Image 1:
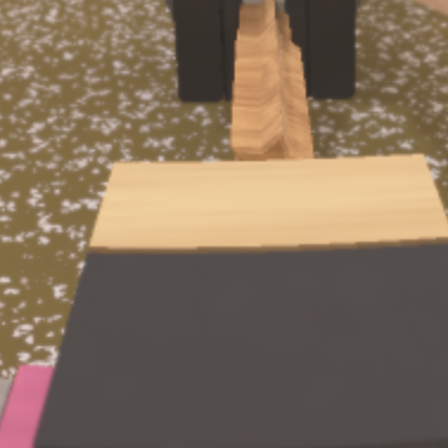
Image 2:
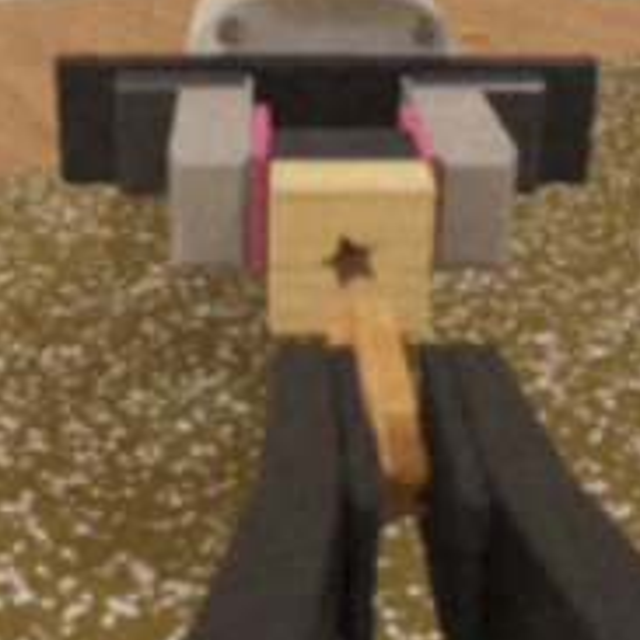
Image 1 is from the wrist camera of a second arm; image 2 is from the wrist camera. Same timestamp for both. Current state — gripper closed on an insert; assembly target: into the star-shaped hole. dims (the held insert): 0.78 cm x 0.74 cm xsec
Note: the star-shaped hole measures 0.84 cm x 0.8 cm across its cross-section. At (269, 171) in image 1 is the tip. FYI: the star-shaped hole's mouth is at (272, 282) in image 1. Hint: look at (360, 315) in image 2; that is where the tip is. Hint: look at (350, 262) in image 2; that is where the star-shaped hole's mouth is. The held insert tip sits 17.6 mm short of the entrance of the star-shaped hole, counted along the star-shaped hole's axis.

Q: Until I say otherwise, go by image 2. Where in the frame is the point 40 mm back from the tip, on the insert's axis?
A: (391, 483)
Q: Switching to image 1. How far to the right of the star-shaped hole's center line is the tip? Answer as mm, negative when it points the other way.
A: 0
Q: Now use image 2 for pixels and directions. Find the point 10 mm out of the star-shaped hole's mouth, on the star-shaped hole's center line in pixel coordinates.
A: (356, 291)
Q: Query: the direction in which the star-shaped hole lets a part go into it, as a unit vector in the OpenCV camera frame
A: [0.00, -0.42, 0.91]
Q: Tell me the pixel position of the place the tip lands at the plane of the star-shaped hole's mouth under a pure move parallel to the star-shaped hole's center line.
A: (350, 262)
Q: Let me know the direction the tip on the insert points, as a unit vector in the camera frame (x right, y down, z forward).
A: [0.00, -0.42, 0.91]
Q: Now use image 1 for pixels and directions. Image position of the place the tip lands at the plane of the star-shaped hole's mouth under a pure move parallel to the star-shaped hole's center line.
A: (272, 282)
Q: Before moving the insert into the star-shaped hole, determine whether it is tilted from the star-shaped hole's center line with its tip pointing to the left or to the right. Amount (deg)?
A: 0.0°
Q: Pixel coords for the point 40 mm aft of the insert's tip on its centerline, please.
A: (264, 26)
